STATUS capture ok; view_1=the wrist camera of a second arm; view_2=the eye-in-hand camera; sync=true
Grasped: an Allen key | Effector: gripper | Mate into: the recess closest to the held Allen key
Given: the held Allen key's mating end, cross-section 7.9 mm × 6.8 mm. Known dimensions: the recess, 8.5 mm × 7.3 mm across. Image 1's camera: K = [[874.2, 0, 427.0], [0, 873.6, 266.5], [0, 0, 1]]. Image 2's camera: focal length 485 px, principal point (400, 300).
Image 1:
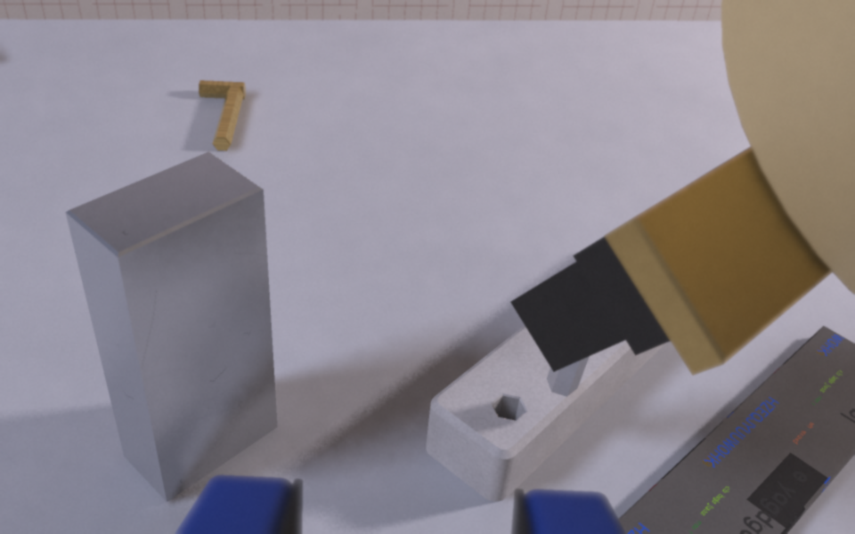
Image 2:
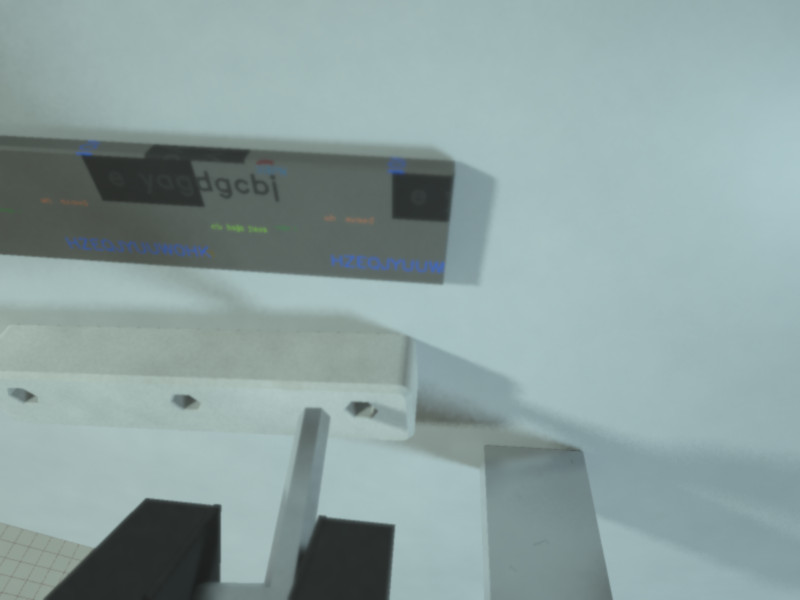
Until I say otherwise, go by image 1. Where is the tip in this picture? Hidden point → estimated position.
(561, 384)
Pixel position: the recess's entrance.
(509, 406)
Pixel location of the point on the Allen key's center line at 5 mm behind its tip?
(565, 372)
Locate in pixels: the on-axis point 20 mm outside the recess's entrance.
(520, 350)
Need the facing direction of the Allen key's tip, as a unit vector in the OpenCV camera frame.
[-0.09, 0.67, 0.74]
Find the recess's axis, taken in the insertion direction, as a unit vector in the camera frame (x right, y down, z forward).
[-0.07, 0.77, 0.64]
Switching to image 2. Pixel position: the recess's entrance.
(361, 410)
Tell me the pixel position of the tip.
(314, 415)
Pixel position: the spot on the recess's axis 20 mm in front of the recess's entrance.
(349, 482)
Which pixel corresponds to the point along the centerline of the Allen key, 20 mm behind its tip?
(301, 490)
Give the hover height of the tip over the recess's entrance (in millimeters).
7.0
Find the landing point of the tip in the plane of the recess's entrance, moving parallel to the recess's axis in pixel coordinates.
(320, 391)
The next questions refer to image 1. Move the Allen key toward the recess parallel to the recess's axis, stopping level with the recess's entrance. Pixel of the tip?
(556, 403)
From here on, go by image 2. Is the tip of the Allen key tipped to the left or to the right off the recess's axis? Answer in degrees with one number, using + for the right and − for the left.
-3
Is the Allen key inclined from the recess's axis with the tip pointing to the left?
Yes
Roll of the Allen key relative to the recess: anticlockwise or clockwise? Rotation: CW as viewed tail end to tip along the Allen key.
Clockwise
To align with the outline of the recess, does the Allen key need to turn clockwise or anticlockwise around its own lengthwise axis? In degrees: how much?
5° anticlockwise
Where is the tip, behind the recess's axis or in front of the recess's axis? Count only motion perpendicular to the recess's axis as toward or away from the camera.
In front
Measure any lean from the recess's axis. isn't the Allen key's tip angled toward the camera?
no
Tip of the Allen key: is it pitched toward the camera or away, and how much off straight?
Away, 7°
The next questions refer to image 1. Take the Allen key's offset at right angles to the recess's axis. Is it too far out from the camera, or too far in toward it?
Too far out from the camera, 5.0 mm.
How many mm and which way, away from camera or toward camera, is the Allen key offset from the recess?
5.0 mm away from the camera.
